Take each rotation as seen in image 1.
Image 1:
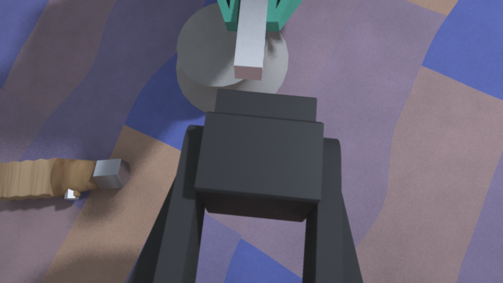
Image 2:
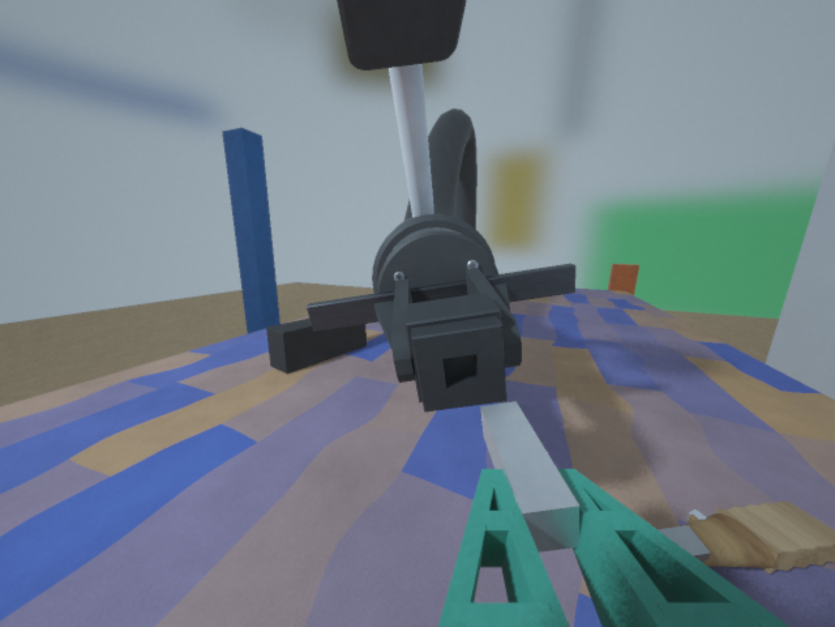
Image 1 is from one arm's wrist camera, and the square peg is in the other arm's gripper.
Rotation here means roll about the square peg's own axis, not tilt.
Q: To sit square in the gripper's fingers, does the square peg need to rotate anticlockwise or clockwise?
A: Anticlockwise
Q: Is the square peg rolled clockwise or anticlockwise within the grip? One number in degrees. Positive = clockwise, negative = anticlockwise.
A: +9
